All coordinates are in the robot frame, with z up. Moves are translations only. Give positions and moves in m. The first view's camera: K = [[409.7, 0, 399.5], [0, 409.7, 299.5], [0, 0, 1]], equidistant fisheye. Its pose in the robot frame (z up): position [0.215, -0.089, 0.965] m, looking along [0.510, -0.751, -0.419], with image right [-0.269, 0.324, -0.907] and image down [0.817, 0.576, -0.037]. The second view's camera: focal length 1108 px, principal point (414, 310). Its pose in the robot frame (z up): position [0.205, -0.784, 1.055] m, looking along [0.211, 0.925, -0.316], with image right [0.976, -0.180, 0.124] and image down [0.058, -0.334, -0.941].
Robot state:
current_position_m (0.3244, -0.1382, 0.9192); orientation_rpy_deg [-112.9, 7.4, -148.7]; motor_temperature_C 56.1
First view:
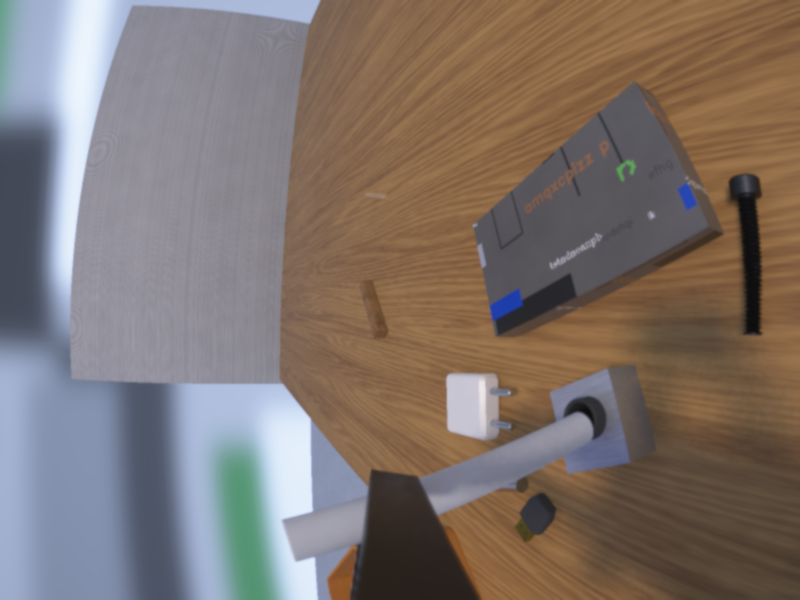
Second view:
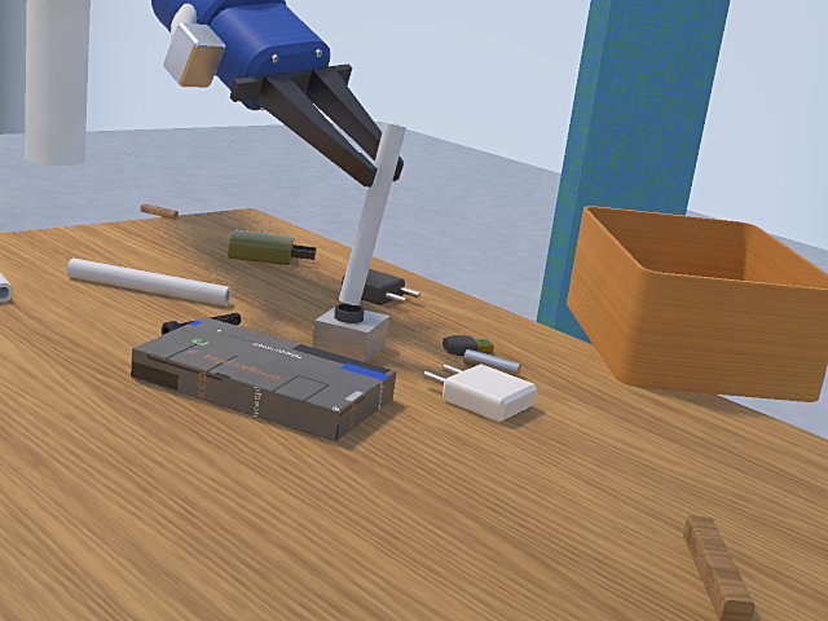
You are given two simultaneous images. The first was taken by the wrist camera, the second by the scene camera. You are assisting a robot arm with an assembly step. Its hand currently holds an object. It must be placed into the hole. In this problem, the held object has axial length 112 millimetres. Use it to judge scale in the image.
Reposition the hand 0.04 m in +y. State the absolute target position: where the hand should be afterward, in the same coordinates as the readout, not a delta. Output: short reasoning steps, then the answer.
Now at (0.3244, -0.1382, 0.9192)
Move by (0.0000, 0.0400, 0.0000)
x: 0.3244 + 0.0000 = 0.3244
y: -0.1382 + 0.0400 = -0.0982
z: 0.9192 + 0.0000 = 0.9192
Answer: (0.3244, -0.0982, 0.9192)

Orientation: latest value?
[-112.9, 7.4, -148.7]
